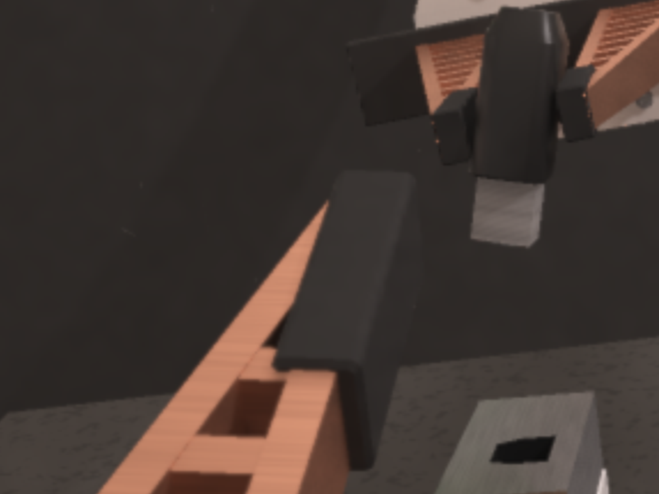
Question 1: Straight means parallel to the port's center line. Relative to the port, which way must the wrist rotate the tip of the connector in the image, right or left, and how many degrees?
Right, 13 degrees

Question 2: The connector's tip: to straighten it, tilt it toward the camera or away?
Away, by 4°.

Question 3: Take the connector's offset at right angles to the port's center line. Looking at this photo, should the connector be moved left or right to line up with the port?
It should be moved left.

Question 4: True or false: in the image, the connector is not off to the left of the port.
True

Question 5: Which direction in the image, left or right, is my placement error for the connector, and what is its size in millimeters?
Right, 1.6 mm
